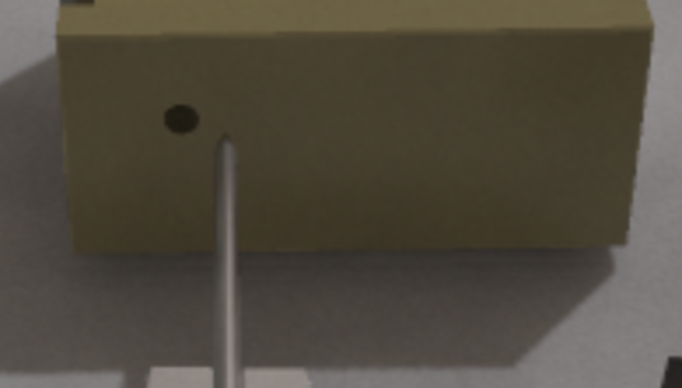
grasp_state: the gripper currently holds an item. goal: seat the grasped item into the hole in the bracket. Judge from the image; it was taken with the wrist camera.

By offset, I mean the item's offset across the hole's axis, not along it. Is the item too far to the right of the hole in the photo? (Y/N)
Y

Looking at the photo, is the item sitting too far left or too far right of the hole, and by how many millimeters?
Too far right, 5 mm
